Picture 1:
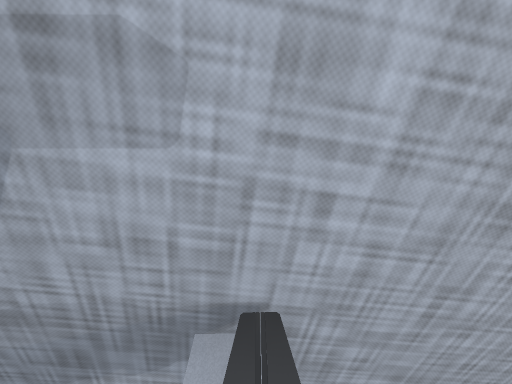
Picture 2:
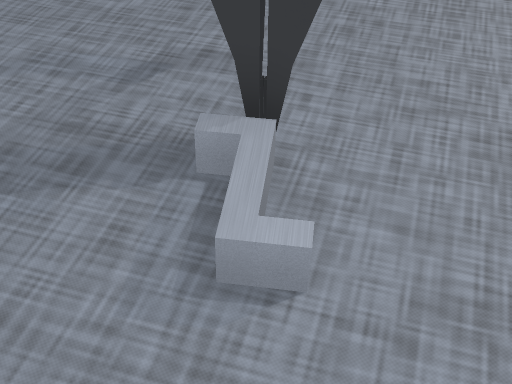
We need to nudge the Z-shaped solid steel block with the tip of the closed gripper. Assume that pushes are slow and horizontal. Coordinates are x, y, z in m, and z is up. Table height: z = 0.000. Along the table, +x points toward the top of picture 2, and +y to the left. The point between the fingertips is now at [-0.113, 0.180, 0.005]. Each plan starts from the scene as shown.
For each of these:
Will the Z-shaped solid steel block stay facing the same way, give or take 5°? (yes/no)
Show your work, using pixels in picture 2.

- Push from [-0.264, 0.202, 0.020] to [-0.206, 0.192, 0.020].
Center of mass: [248, 194]
Path: [211, 317] to [239, 218]
The line of the push goes through the center of mass.
That leaves almost no lever to turn it.
Answer: yes

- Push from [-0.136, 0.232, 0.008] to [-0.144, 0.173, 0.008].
Center of mass: [248, 194]
Path: [170, 149] to [276, 159]
Looking along the push, its line passes 0.039 m left of the center of mass.
Pushing on the left turns it clockwise.
Answer: no

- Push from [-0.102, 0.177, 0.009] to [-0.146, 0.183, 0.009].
Center of mass: [248, 194]
Path: [266, 115] to [257, 158]
The line of the push goes through the center of mass.
That leaves almost no lever to turn it.
Answer: yes
